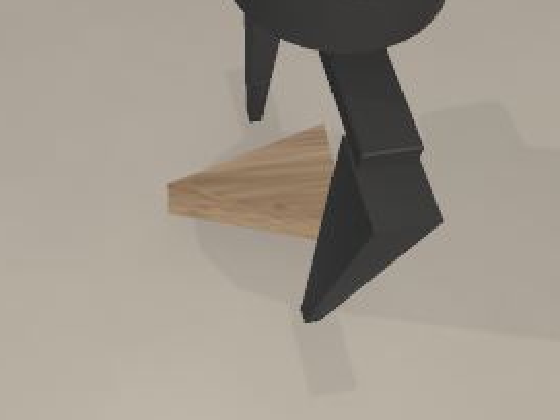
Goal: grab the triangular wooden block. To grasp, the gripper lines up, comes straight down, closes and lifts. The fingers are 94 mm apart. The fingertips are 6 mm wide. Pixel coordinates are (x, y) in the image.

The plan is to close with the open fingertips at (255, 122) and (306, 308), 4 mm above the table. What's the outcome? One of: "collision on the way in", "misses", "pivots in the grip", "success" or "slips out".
success
